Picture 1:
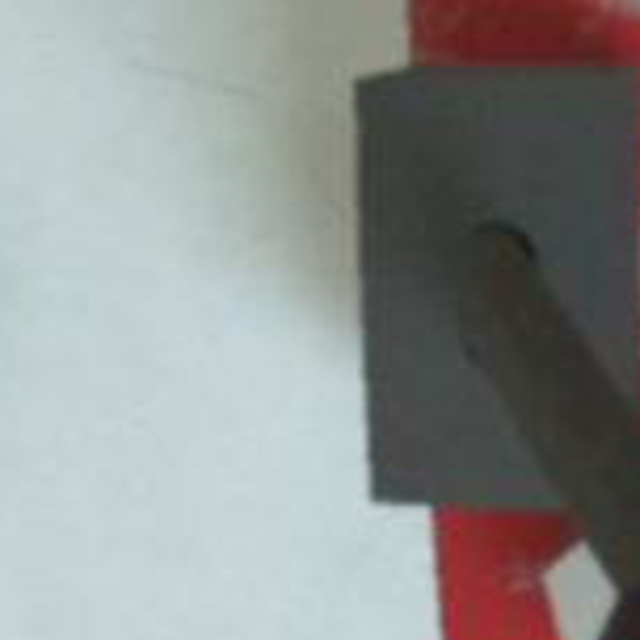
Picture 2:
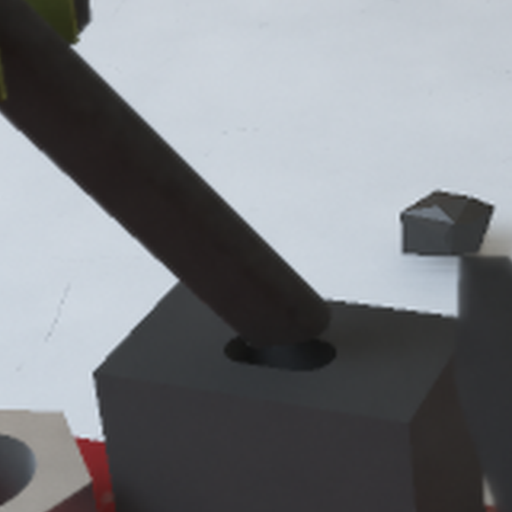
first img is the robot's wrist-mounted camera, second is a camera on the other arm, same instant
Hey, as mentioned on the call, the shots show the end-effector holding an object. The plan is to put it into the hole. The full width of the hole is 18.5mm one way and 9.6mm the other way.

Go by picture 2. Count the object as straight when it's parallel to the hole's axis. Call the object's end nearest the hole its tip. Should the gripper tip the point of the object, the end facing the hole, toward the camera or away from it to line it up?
Toward the camera

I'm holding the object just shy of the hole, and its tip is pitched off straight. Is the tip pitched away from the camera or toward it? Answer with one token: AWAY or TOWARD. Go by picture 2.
AWAY

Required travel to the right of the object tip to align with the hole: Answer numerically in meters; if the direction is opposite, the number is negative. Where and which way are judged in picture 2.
-0.002

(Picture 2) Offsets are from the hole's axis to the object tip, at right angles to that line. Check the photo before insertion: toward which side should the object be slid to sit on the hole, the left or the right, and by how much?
The left, 2 mm

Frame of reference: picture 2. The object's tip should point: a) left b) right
a

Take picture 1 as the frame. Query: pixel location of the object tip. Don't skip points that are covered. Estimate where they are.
(488, 289)

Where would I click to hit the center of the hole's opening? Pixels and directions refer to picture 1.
(498, 299)

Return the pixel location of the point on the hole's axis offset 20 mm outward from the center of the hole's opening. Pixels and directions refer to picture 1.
(465, 335)

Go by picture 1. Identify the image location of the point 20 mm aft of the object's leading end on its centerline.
(545, 378)

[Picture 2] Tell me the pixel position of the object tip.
(290, 326)

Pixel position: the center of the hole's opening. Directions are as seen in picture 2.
(279, 351)

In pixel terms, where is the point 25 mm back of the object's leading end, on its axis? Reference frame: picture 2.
(196, 235)

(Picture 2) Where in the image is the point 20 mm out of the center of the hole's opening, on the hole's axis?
(267, 238)

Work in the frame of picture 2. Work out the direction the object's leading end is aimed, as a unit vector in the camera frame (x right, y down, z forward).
[0.56, 0.58, 0.59]

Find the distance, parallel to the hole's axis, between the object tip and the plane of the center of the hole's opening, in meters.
0.005 m

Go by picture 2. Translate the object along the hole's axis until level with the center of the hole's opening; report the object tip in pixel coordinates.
(292, 352)

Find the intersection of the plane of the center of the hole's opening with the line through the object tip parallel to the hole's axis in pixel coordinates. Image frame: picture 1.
(495, 281)
